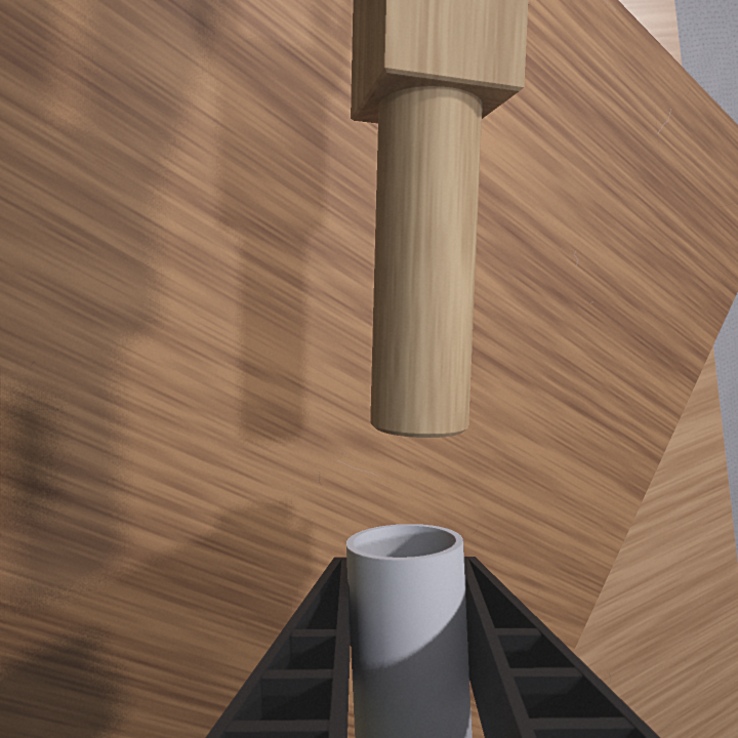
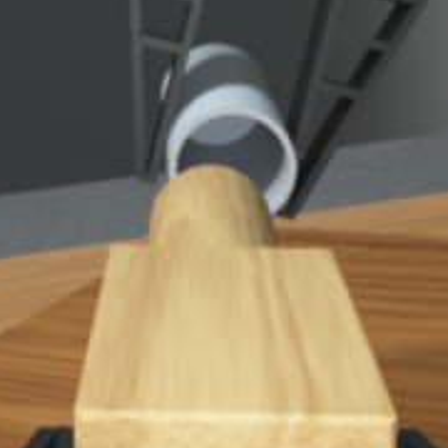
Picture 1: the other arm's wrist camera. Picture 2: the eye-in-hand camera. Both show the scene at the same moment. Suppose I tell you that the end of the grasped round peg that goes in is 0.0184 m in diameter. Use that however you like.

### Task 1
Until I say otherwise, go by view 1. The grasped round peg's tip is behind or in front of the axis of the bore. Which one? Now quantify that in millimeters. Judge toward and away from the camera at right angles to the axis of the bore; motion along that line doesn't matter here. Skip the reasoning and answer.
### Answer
4 mm behind

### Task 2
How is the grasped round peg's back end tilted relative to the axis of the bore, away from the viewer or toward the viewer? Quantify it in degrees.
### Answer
5° toward

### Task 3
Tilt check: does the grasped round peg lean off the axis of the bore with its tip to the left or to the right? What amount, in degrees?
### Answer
4° left

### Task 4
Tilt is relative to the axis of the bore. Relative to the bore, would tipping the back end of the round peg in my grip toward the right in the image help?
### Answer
No

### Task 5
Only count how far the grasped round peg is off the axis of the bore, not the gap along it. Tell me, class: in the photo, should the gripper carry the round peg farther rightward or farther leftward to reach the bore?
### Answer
It should carry it farther leftward.
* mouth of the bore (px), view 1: [404, 540]
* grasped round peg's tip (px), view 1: [418, 428]
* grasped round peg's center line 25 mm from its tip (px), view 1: [423, 294]
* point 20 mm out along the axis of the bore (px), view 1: [399, 430]
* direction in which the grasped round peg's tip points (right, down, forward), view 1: [-0.03, 1.00, 0.09]
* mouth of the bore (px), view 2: [232, 168]
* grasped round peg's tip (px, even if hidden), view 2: [210, 224]
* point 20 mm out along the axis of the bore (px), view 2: [242, 209]
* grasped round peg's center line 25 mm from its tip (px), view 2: [213, 269]
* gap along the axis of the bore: 20 mm
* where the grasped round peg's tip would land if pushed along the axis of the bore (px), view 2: [203, 182]
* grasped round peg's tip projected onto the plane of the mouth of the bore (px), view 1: [423, 533]

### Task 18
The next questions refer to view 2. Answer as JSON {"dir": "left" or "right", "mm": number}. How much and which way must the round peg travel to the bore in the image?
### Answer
{"dir": "right", "mm": 5}
